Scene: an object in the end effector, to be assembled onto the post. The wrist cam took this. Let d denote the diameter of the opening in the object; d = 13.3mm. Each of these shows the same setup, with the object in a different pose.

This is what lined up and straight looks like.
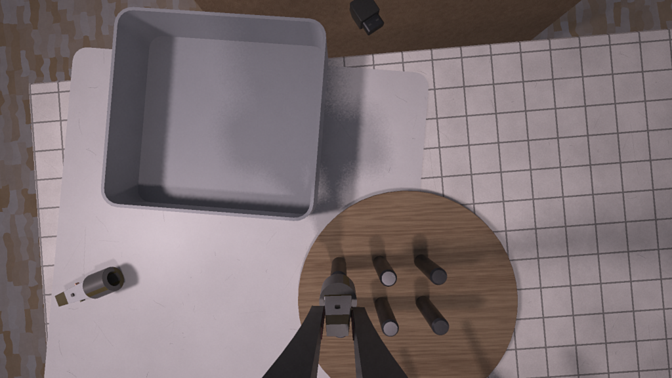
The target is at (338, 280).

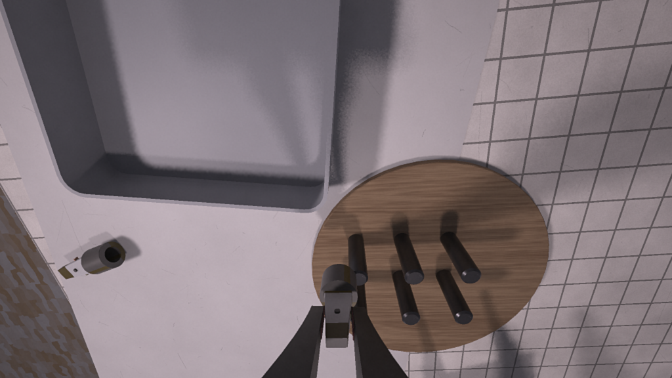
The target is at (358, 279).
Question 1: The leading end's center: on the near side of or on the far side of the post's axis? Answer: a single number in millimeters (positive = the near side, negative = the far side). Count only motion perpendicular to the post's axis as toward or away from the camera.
2.1
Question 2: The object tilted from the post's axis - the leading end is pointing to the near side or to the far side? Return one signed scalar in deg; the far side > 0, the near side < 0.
8
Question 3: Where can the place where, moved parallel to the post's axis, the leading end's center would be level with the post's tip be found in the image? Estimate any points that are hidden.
(339, 277)
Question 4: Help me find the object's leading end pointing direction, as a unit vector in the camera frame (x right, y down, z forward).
[0.04, -0.27, 0.96]
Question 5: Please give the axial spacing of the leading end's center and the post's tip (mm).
1.6 mm

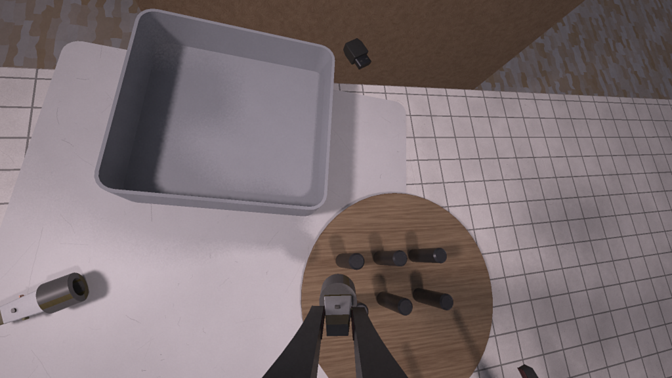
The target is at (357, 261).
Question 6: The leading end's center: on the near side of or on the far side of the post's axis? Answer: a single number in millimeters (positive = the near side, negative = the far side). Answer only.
16.3
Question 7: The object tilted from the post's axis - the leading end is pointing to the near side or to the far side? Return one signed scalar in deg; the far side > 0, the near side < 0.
11
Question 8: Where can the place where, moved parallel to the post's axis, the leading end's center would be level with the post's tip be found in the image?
(330, 286)
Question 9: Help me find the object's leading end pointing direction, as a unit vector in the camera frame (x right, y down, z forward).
[0.02, 0.01, 1.00]
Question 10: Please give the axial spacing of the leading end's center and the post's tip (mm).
23.9 mm

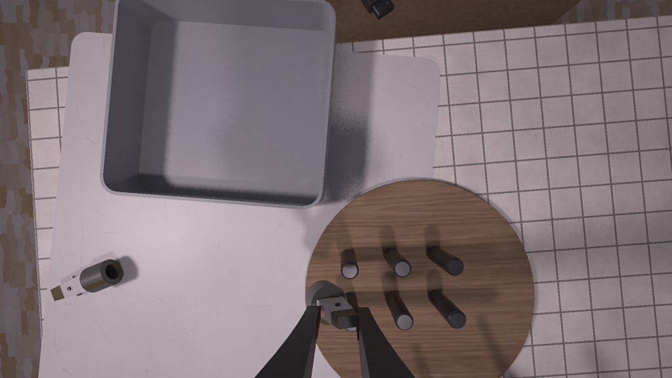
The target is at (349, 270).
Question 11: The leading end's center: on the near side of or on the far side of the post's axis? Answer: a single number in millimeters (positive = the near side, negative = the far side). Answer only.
-14.4
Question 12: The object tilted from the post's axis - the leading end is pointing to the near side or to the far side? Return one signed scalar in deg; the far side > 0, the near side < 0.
9
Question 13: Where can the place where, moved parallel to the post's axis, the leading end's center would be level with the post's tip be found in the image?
(323, 291)
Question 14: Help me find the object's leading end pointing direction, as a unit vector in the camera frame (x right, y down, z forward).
[-0.28, 0.15, 0.95]
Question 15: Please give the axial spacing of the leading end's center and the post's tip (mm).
12.7 mm

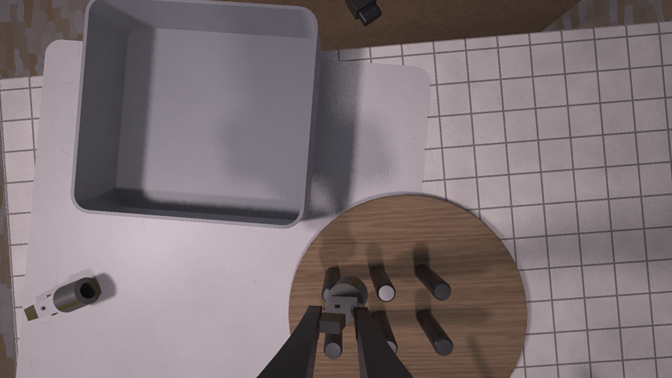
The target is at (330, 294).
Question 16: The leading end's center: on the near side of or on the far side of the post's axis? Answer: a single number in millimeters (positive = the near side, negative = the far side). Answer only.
2.0
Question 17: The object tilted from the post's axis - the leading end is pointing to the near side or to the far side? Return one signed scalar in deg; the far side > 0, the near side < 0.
3
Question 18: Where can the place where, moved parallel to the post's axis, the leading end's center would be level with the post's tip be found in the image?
(350, 291)
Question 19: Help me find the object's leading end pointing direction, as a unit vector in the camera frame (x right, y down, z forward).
[0.25, 0.05, 0.97]
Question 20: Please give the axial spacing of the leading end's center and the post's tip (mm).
2.6 mm

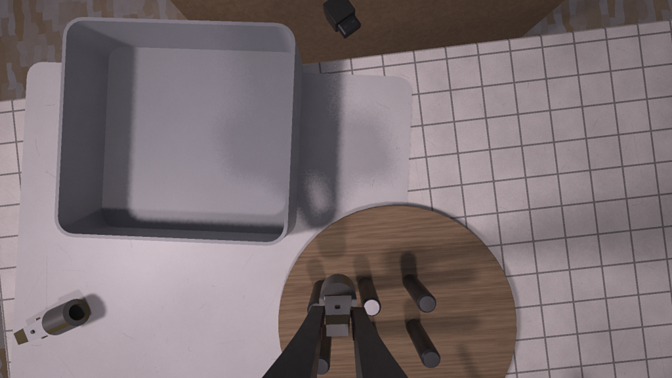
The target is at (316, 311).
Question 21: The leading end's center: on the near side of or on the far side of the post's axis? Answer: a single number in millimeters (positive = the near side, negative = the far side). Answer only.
15.5
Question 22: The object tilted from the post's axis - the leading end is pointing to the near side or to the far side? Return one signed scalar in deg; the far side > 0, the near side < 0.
0
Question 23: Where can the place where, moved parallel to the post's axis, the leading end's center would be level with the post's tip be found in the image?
(338, 289)
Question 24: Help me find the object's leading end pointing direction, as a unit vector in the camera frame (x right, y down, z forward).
[0.02, 0.01, 1.00]
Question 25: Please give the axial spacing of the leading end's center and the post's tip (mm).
2.0 mm

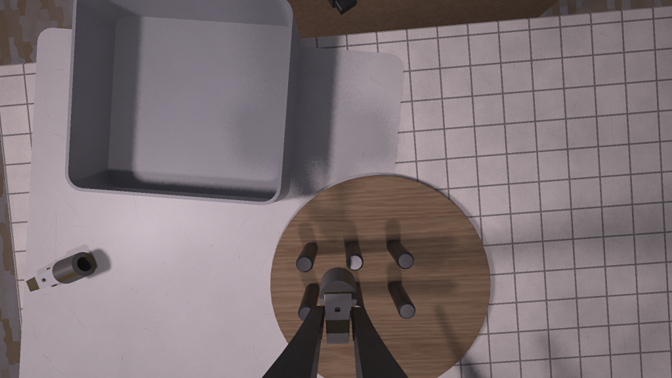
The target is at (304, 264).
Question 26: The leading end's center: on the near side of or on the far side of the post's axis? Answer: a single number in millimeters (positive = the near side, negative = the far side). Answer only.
-0.7
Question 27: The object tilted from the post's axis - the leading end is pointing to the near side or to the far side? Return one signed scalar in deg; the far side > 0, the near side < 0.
-8
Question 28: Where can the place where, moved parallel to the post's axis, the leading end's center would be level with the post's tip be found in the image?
(338, 272)
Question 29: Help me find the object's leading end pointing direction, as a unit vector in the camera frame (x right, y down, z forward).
[0.01, -0.17, 0.99]
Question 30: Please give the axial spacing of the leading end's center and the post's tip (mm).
19.9 mm
